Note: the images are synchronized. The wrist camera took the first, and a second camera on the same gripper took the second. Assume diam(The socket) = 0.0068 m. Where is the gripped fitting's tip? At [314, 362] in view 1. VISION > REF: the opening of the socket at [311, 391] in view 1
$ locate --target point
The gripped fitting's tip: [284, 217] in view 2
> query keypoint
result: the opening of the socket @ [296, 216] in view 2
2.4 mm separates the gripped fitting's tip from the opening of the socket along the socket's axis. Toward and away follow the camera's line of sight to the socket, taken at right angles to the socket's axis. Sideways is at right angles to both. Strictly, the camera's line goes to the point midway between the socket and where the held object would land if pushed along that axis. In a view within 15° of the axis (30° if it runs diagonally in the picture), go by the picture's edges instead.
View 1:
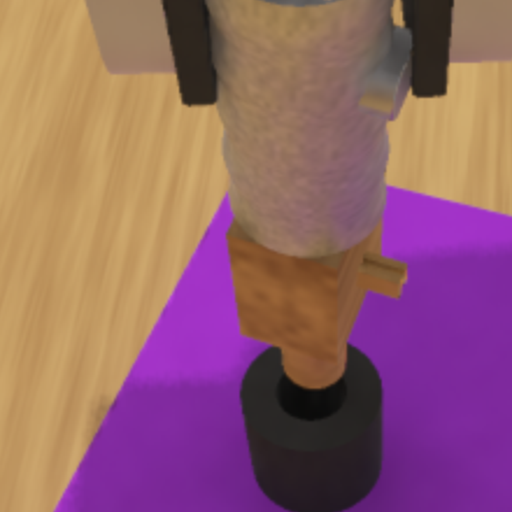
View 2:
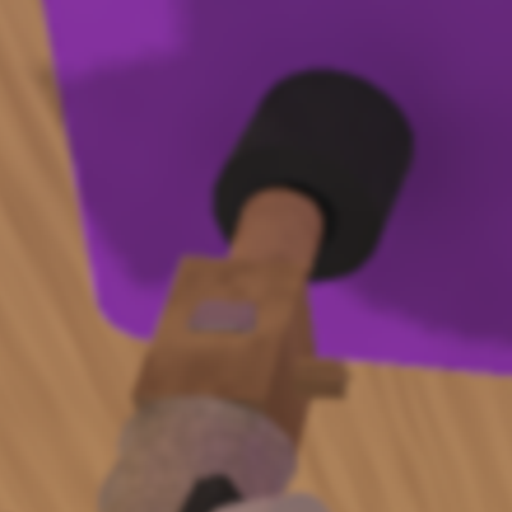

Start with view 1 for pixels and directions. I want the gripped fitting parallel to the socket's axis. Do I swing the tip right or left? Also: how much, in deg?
1 degree right
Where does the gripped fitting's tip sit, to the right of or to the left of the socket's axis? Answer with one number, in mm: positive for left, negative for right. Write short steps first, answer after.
Tip at [314, 362], socket at [311, 391]
Gap along the axis ≈ 2.4 mm
Pushed straight in, it lands at [315, 377]
Its miss has a component of 5.6 px right
Scale that way ≈ 10.46 px/mm
Offset = 5.6 / 10.46 = 0.5 mm
Final answer: -0.5
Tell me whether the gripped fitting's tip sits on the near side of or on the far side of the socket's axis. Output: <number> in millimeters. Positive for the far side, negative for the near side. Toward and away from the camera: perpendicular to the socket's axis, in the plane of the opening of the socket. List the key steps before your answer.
View 1: tip at [314, 362], socket at [311, 391]
View 2: tip at [284, 217], socket at [296, 216]
Let g be the gap along the axis, d the offset away from view 1's camera, and s the offset to the right in view 1
s ≈ 0.5 mm
In view 1 it looks 2.7 mm out along the axis: 0.59 g + 0.81 d = 2.7
In view 2 it looks 0.4 mm out along the axis: 0.64 g - 0.52 d - 0.57 s = 0.4
Solving: g = 2.4 mm, d = 1.6 mm
Final answer: 1.6
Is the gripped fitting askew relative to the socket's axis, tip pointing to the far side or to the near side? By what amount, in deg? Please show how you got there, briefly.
Tip at [314, 362]
30 mm back along its center line: [306, 139]
If it were straight, that would be at [293, 101]
The difference has a component of 36.6 px to the near side
At about 9.96 px/mm, that's 36.6 / 9.96 = 3.7 mm
Its rear end leans asin(3.7 / 30) = 7° that way, so its tip points to the far side
Final answer: 7 degrees to the far side
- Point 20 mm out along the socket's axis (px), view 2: [216, 378]
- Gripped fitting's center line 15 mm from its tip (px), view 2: [241, 354]
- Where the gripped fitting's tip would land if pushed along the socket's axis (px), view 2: [293, 199]
